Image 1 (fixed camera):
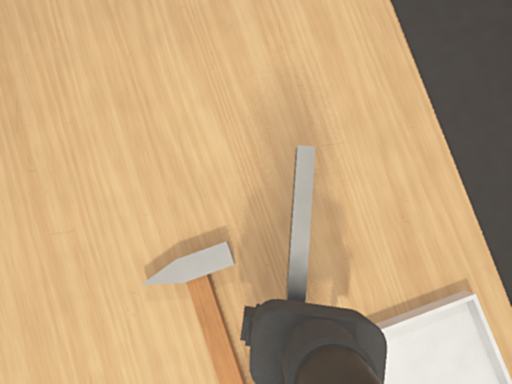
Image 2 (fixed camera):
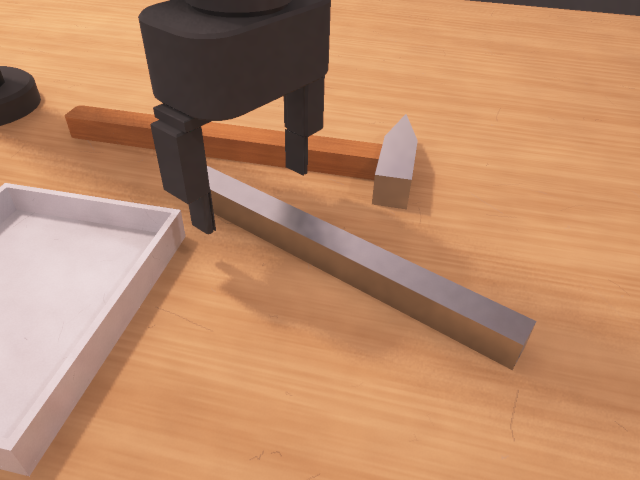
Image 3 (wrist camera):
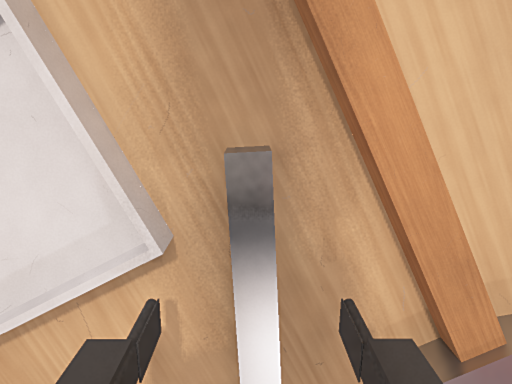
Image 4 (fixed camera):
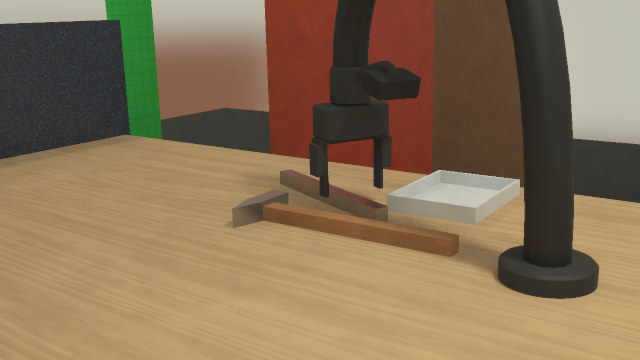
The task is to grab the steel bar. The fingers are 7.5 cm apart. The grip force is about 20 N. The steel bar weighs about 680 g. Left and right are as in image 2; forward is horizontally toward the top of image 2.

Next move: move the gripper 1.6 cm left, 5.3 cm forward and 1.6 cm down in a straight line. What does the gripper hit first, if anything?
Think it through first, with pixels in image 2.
Path of the gripper's tip: (253, 196) to (240, 171)
Height above the table: 2.4 cm to 0.8 cm
After 3.7 cm, a finger hits the hammer at (281, 145).
Answer: The hammer
